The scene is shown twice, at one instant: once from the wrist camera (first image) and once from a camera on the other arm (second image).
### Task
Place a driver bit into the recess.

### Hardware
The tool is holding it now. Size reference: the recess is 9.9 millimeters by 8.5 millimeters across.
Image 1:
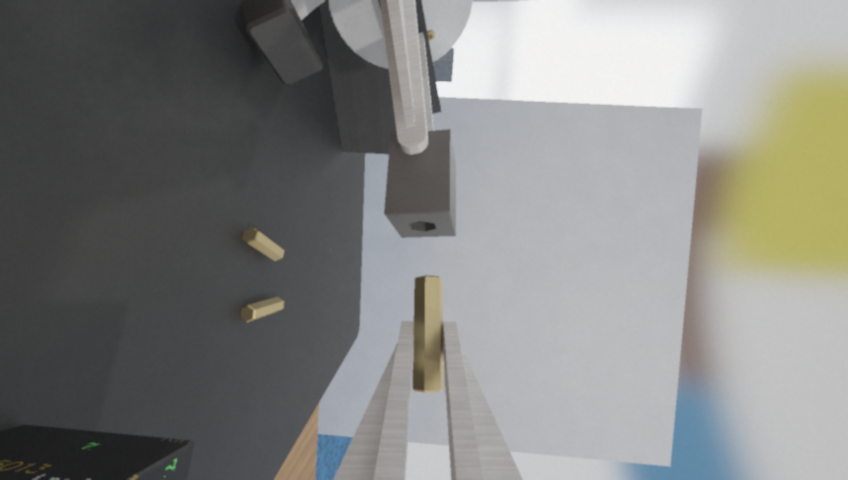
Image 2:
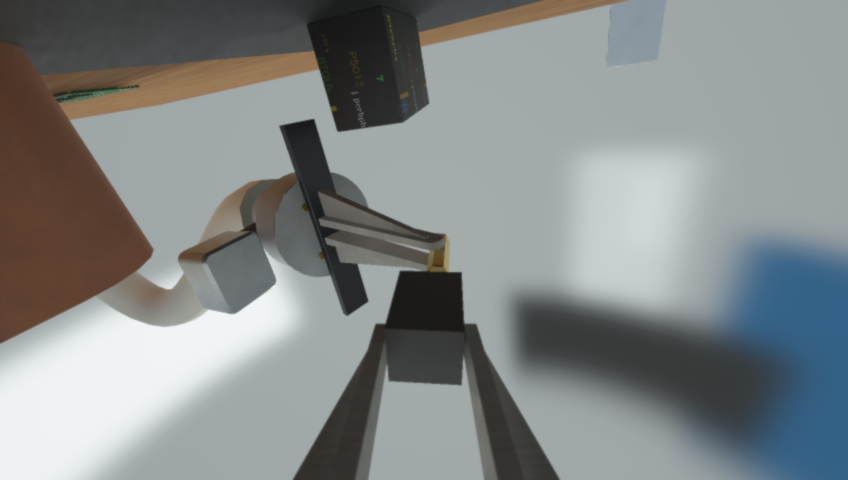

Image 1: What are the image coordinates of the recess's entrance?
(422, 226)
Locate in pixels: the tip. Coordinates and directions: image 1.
(428, 277)
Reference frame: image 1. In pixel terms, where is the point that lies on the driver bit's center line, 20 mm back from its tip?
(428, 344)
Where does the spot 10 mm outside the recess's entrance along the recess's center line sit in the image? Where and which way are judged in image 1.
(421, 255)
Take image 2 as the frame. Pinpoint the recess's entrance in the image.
(430, 294)
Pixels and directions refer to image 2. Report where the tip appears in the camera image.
(437, 274)
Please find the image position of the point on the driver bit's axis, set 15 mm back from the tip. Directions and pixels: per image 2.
(439, 256)
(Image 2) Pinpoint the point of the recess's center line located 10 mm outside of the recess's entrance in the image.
(432, 278)
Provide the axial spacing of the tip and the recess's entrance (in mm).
16.9
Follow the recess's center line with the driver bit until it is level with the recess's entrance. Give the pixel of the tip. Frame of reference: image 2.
(435, 299)
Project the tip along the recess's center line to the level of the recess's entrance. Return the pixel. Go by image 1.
(430, 228)
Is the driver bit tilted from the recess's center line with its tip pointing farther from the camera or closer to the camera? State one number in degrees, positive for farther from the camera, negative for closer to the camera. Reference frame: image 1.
0
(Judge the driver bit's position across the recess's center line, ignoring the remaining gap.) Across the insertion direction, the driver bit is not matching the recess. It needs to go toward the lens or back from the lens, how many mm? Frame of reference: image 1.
Toward the lens, 1.2 mm.
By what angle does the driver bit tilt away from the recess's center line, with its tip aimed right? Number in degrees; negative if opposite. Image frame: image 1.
-1
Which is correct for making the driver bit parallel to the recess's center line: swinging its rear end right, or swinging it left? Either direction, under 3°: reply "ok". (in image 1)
ok
